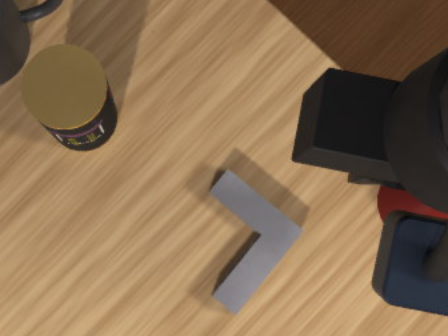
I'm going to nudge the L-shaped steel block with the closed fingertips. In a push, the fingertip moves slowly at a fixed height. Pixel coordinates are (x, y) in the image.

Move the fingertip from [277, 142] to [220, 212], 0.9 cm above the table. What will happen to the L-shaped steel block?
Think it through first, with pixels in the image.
In the image, it goes mostly down.
The center of mass is at [251, 239].
The push's line passes left of the center of mass.
Pushing down, left of the center of mass, turns it counterclockwise.
Answer: It slides, and turns counterclockwise by about 30° (seen from above).
